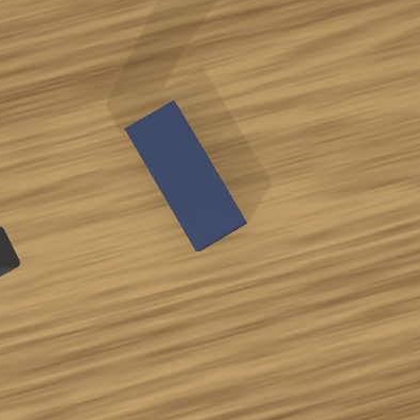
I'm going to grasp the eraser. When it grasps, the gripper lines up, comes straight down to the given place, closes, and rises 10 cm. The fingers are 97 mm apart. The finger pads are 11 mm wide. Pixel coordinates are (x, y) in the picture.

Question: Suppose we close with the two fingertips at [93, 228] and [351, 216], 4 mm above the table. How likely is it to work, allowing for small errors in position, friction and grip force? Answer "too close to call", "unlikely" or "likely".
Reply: too close to call
